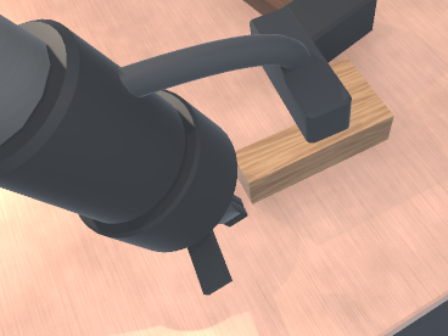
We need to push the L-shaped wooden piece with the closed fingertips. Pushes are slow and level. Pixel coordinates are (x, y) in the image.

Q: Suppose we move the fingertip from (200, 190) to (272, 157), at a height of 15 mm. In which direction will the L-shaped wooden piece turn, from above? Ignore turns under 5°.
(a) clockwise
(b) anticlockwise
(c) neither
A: c
